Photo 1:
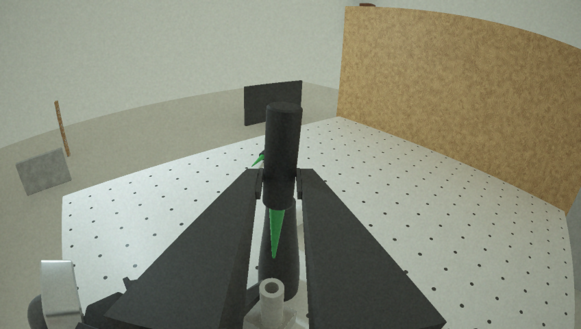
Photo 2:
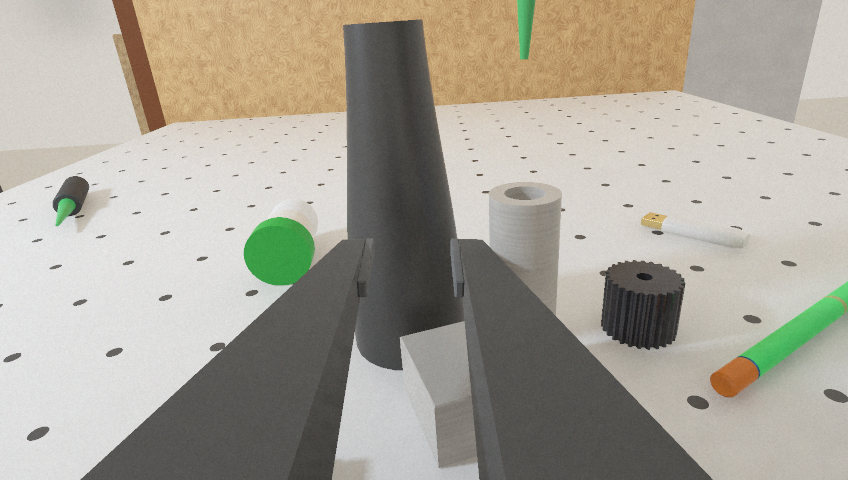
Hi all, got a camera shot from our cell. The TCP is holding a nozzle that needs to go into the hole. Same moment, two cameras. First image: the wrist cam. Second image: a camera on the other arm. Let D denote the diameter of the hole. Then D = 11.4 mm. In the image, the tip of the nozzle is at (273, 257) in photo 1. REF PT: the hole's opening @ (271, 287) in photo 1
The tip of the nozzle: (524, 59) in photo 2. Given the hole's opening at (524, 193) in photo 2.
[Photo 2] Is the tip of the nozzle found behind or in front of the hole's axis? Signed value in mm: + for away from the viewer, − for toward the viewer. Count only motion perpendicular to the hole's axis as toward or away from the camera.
1.9

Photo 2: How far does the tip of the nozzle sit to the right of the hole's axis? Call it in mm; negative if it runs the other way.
-0.8

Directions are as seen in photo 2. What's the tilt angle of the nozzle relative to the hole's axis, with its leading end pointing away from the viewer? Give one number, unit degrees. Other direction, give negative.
-2

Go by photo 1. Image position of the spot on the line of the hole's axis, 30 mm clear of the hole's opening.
(271, 263)

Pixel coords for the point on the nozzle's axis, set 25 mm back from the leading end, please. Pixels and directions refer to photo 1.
(275, 231)

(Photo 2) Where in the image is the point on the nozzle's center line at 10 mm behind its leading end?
(525, 16)

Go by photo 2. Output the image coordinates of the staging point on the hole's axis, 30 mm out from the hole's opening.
(526, 81)

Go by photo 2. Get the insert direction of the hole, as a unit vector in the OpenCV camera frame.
[0.06, 0.92, 0.40]

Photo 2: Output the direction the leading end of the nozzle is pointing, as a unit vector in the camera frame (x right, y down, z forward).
[0.04, 0.93, 0.37]

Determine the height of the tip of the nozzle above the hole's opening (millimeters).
35.1

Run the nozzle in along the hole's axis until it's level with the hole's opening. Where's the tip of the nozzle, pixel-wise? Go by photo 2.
(522, 190)

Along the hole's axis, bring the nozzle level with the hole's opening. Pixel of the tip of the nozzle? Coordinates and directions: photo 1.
(273, 286)
